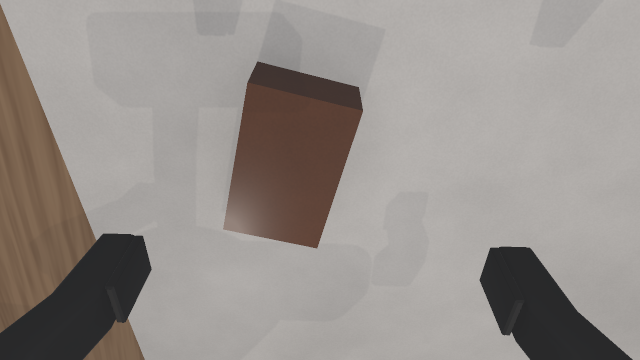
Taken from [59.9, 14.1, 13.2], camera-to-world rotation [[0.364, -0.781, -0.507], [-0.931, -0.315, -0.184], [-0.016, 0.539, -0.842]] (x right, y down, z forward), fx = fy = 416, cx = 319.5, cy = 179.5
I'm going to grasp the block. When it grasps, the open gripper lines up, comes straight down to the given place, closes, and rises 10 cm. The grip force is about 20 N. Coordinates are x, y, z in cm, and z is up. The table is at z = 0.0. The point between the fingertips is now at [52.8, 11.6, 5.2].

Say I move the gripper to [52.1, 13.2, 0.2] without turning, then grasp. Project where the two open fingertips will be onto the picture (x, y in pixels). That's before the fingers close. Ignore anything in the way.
[148, 159] and [390, 167]

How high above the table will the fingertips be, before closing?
0.2 cm

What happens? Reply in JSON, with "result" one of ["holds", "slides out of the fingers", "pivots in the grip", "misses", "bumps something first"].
{"result": "holds"}

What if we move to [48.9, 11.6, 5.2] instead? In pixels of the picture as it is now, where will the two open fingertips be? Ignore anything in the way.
[129, 338] and [414, 347]

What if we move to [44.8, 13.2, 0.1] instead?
[124, 287] and [318, 294]

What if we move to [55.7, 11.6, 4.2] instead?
[181, 141] and [538, 153]

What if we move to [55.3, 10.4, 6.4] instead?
[200, 224] and [617, 238]

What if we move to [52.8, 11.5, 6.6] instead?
[130, 296] and [508, 309]

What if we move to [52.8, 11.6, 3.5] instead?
[168, 213] and [466, 223]
